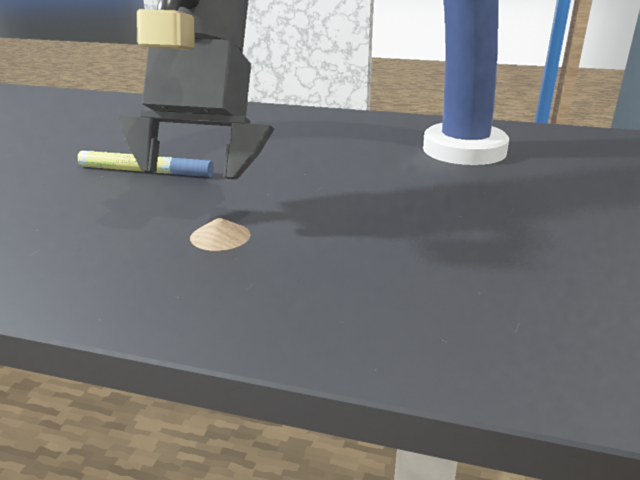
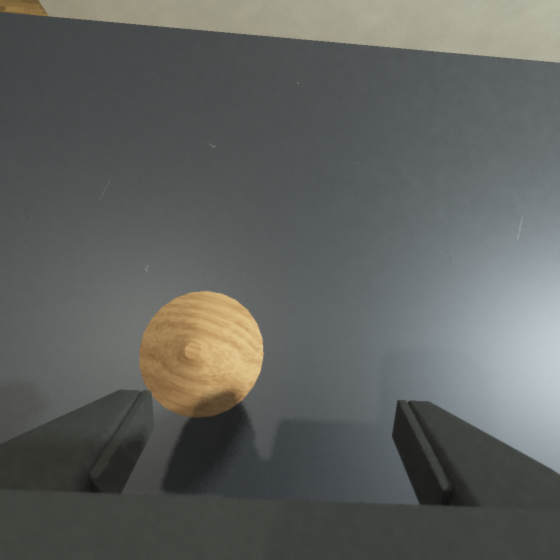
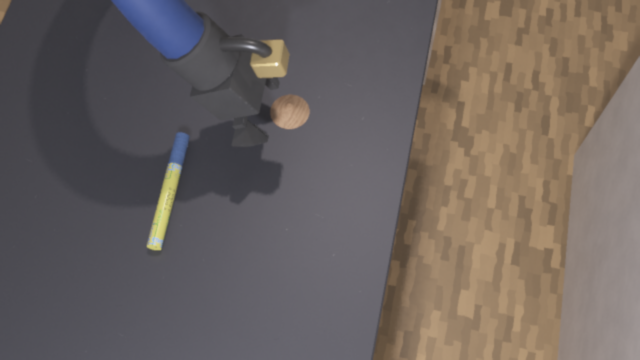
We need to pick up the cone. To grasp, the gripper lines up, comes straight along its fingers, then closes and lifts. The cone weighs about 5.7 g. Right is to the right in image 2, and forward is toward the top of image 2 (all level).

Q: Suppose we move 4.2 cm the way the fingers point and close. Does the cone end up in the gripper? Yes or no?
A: No
